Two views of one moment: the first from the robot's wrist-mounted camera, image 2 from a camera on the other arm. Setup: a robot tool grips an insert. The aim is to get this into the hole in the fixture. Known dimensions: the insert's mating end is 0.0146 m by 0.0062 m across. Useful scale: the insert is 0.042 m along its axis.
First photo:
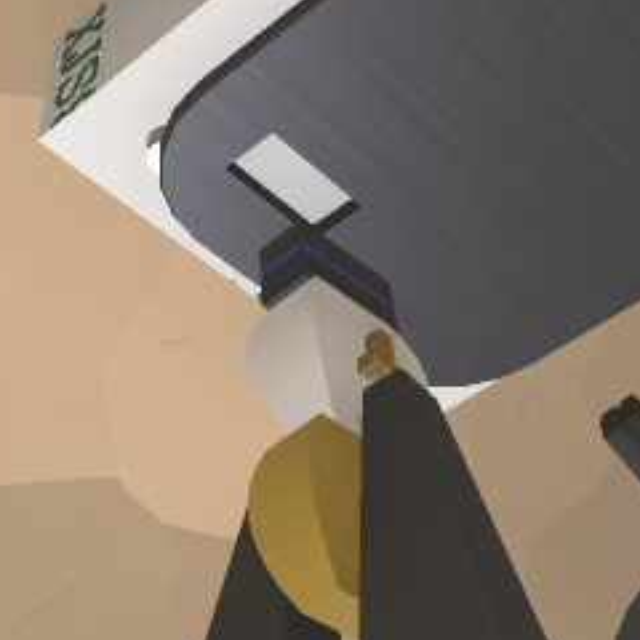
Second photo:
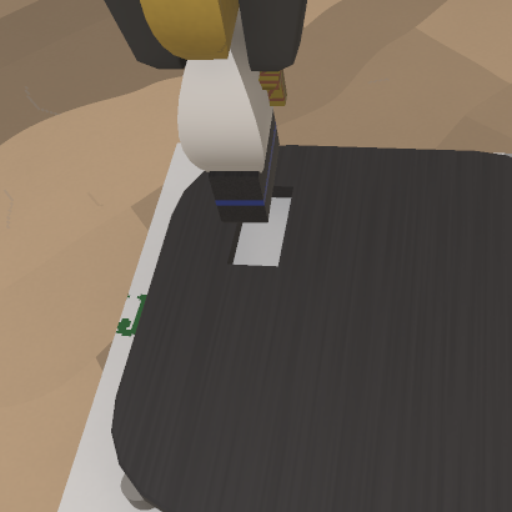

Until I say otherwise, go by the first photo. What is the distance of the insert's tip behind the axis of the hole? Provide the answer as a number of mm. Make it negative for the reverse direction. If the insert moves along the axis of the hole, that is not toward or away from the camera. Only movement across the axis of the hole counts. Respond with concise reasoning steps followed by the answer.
The first photo: tip at (325, 264), hole at (294, 188)
The second photo: tip at (252, 184), hole at (261, 224)
Let g be the gap along the axis, d the offset away from the first photo's camera, and s the offset to the right in the first photo
s ≈ 2.5 mm
In the first photo it looks 8.7 mm out along the axis: 0.66 g + 0.75 d - 0.01 s = 8.7
In the second photo it looks 5.4 mm out along the axis: 0.68 g - 0.41 d - 0.6 s = 5.4
Solving: g = 11.2 mm, d = 1.8 mm
Answer: 1.8

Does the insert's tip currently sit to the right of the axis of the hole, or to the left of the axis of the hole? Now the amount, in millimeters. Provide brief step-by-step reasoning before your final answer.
Tip at (325, 264), hole at (294, 188)
Gap along the axis ≈ 11.2 mm
Pushed straight in, it lands at (316, 196)
Its miss has a component of 21.3 px to the right
Scale that way ≈ 8.45 px/mm
Offset = 21.3 / 8.45 = 2.5 mm
Answer: 2.5 mm right

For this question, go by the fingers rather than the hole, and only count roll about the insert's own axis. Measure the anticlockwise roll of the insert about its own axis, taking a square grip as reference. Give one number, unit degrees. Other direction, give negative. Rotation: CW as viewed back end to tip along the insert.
3

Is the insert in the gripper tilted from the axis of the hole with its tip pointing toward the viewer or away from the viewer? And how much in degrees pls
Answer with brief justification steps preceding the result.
Tip at (325, 264)
30 mm back along its center line: (353, 501)
If it were straight, that would be at (353, 501)
The difference has a component of 0.0 px toward the viewer
At about 6.59 px/mm, that's 0.0 / 6.59 = 0.0 mm
Its back end leans asin(0.0 / 30) = 0° that way
Answer: 0°

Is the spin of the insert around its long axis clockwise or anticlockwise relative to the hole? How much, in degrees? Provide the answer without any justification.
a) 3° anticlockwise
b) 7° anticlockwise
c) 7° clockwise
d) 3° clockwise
a
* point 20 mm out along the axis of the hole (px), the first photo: (307, 315)
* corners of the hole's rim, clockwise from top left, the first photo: (224, 168), (272, 132), (362, 206), (315, 239)
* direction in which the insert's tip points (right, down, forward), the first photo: [-0.05, -0.58, 0.81]
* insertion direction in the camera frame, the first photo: [-0.05, -0.58, 0.81]
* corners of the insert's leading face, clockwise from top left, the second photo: (237, 149), (278, 149), (268, 222), (224, 222)
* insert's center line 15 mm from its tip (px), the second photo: (231, 95)
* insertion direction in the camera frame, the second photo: [0.04, 0.55, 0.83]
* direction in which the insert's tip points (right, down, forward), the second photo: [0.04, 0.55, 0.83]
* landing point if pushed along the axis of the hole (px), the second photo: (264, 238)
